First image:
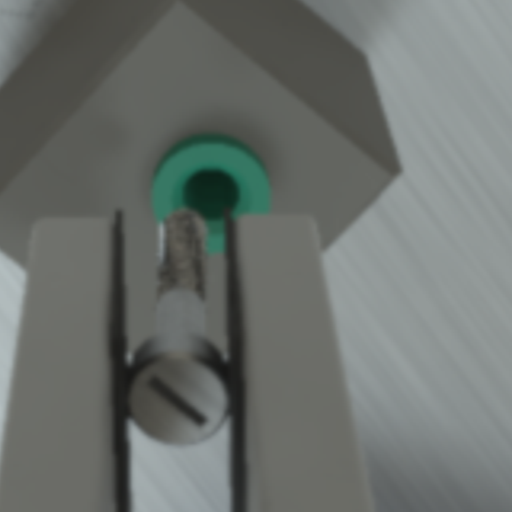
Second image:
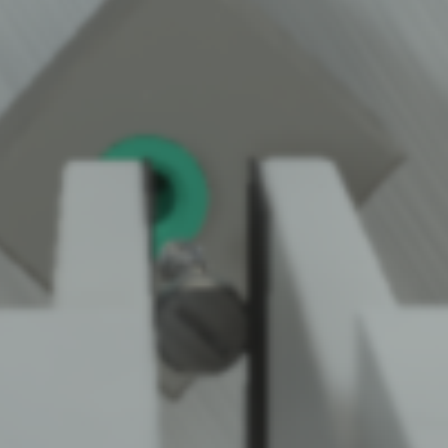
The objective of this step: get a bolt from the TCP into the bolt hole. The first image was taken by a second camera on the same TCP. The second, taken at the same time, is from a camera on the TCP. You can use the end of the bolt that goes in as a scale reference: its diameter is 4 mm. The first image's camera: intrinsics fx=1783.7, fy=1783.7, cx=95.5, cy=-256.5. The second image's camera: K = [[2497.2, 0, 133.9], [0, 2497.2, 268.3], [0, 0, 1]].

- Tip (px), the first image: (183, 229)
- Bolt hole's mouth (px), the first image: (211, 199)
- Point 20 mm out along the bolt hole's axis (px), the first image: (219, 311)
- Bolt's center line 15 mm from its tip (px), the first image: (180, 321)
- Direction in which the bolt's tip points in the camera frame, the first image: [0.06, -0.21, 0.98]
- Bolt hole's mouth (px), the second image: (146, 199)
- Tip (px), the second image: (180, 261)
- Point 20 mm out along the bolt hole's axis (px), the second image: (150, 241)
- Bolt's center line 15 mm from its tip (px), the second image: (192, 298)
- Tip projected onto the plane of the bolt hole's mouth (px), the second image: (176, 234)
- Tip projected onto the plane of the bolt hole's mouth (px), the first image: (181, 167)
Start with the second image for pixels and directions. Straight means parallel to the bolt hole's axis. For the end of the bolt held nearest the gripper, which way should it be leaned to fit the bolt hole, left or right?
left
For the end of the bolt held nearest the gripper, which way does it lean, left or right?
right
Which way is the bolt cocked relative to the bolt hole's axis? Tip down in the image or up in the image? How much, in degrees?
0 deg
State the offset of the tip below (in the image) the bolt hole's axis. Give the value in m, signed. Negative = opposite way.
0.003
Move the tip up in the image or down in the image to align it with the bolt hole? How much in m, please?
0.003 m up
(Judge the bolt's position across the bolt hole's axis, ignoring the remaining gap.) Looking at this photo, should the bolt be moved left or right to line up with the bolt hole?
It should be moved left.
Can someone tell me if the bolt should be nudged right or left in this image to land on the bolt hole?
It should be nudged left.
